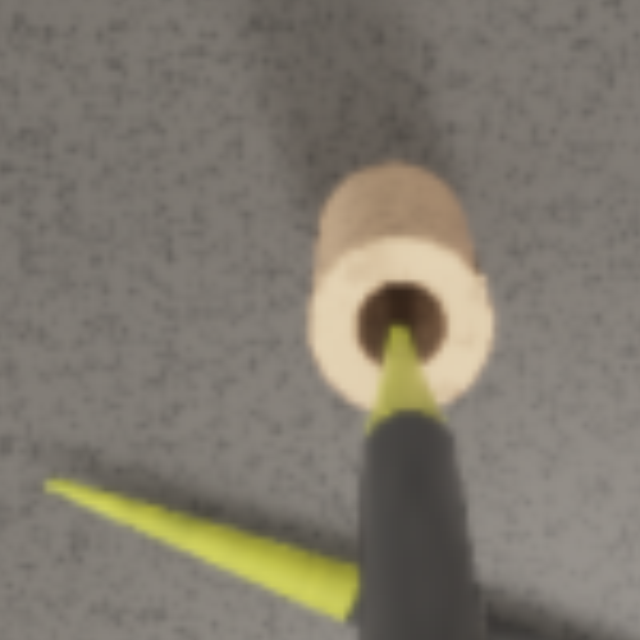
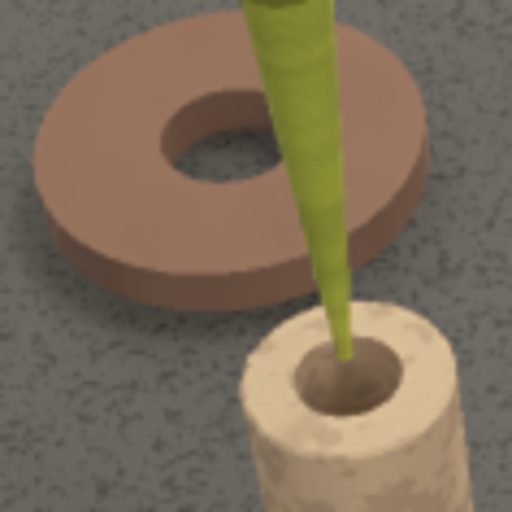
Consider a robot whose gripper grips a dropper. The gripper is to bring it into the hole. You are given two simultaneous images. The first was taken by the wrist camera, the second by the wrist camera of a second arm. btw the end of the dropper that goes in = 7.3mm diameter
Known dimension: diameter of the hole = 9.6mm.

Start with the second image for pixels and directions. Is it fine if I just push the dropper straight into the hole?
Yes. It's lined up and straight, so guide it straight in.
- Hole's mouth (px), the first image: (401, 326)
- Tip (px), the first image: (399, 331)
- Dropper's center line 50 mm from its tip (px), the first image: (411, 486)
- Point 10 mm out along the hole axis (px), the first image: (403, 350)
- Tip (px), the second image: (344, 354)
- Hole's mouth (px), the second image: (348, 375)
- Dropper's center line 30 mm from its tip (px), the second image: (302, 92)
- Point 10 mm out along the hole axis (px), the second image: (334, 295)
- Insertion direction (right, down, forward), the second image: [0.01, 0.72, 0.70]
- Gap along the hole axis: 3.1 mm
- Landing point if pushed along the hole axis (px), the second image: (348, 378)
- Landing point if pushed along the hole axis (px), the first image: (398, 324)
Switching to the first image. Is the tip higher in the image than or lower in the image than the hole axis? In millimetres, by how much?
Higher, 0.1 mm
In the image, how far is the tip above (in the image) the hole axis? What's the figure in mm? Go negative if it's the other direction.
+0.1
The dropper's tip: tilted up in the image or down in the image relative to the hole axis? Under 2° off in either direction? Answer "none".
none
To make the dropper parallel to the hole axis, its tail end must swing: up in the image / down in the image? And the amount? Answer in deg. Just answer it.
0°
